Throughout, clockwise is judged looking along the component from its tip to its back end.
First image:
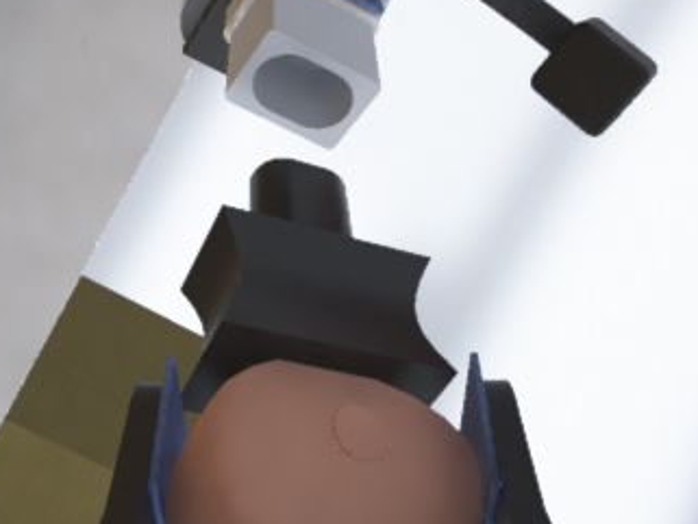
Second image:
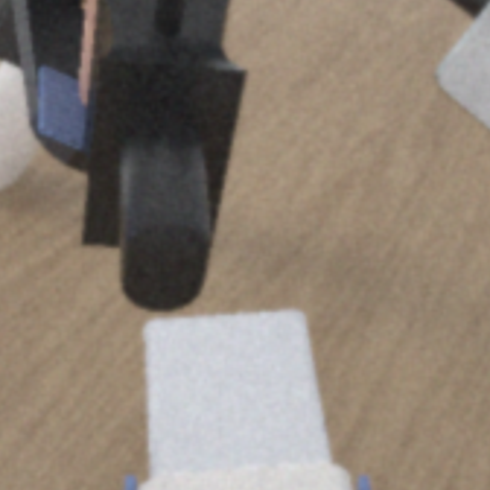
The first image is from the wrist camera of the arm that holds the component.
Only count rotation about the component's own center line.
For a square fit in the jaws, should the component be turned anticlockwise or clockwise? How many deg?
clockwise, 24 degrees

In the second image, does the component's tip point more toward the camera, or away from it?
toward
